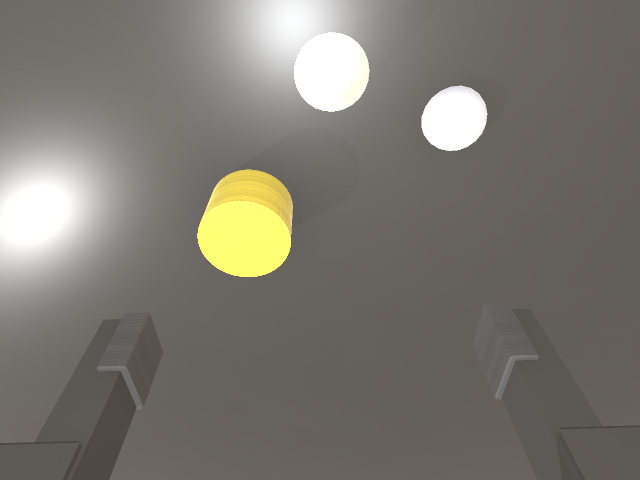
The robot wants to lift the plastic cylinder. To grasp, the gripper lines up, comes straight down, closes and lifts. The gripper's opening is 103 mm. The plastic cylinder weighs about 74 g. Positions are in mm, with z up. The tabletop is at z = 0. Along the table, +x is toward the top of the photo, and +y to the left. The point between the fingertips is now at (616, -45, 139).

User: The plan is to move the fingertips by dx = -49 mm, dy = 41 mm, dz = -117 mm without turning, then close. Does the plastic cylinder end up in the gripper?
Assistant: Yes

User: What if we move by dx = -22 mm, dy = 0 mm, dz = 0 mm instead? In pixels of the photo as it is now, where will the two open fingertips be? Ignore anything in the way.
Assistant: (171, 376) and (464, 369)

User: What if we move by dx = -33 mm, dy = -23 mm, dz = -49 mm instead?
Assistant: (254, 302) and (475, 296)

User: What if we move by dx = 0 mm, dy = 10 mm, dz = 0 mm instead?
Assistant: (126, 333) and (446, 325)
